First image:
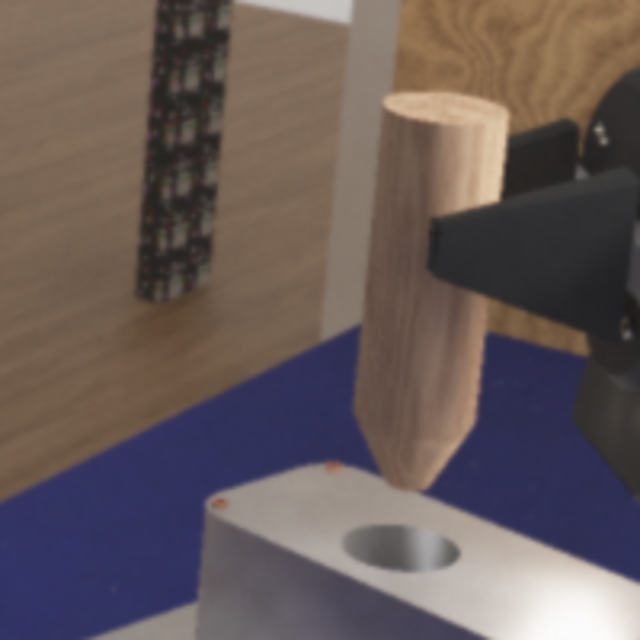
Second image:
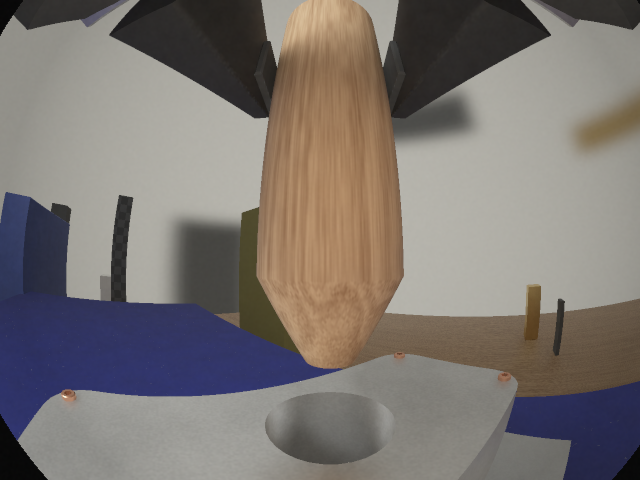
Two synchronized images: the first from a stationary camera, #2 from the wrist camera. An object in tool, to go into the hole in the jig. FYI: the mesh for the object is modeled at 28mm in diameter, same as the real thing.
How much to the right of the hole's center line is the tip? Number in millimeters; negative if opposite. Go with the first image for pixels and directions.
-0.1
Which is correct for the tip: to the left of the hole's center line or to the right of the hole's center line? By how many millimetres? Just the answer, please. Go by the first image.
left, 0.1 mm
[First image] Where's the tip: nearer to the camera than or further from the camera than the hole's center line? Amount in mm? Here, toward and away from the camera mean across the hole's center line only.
0.0 mm
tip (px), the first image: [406, 482]
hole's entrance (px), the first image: [400, 548]
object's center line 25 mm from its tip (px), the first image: [417, 381]
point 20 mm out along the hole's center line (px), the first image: [408, 468]
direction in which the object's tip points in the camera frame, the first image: [-0.09, 0.96, 0.28]
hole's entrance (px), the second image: [330, 421]
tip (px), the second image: [330, 358]
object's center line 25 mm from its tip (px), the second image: [330, 235]
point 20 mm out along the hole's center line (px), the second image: [330, 342]
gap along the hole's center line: 16.3 mm
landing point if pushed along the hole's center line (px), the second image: [330, 421]
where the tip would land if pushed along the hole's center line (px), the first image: [400, 548]
